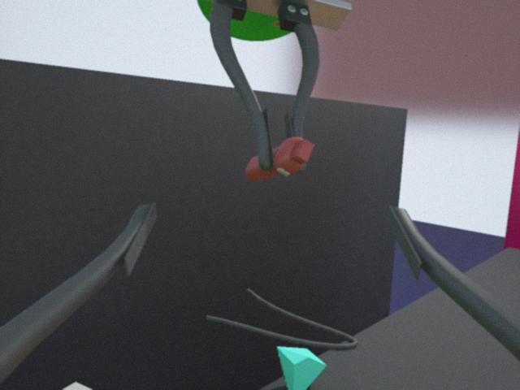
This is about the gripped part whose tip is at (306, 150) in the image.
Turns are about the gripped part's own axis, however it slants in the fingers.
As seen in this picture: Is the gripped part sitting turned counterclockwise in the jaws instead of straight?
no
